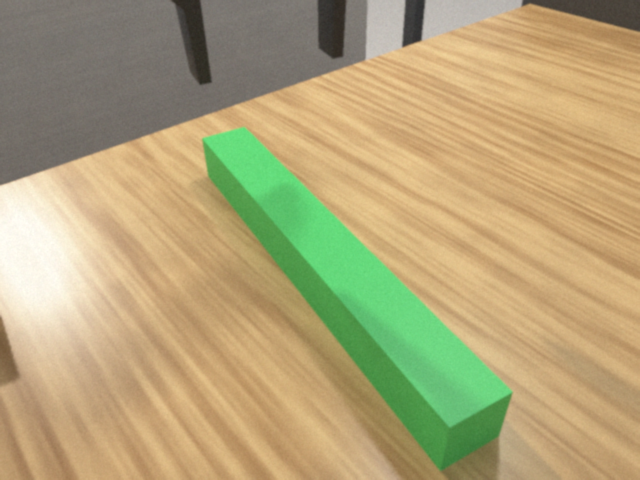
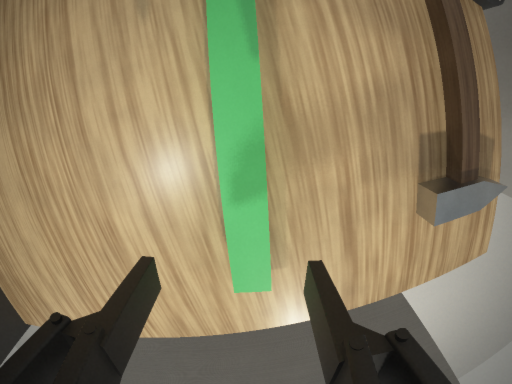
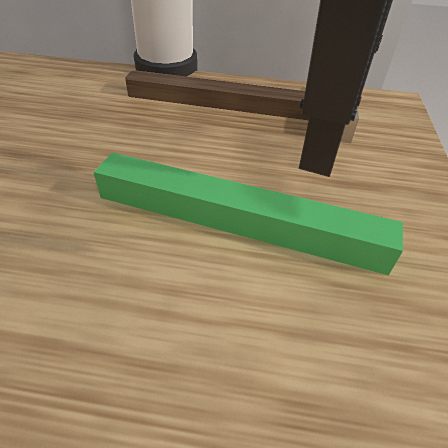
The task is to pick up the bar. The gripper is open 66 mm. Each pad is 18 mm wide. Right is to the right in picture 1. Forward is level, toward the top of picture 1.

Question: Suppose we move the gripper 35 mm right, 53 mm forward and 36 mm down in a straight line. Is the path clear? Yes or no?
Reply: Yes
